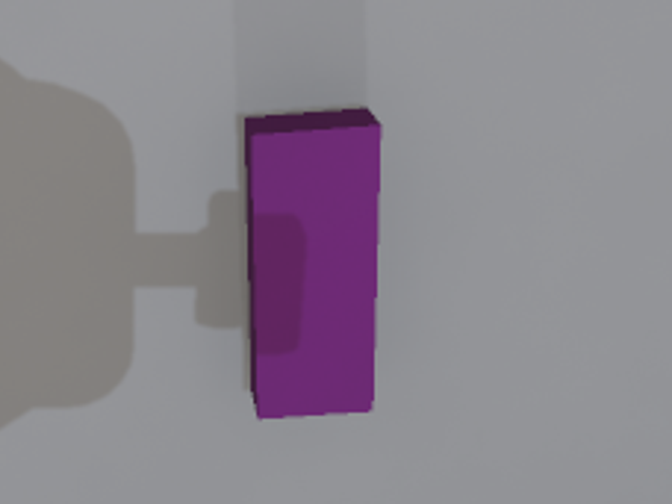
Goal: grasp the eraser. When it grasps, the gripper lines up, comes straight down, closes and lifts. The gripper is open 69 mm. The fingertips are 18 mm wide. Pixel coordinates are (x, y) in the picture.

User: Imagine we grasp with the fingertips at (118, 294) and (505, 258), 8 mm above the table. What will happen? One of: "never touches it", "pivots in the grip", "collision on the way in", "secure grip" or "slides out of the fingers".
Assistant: secure grip
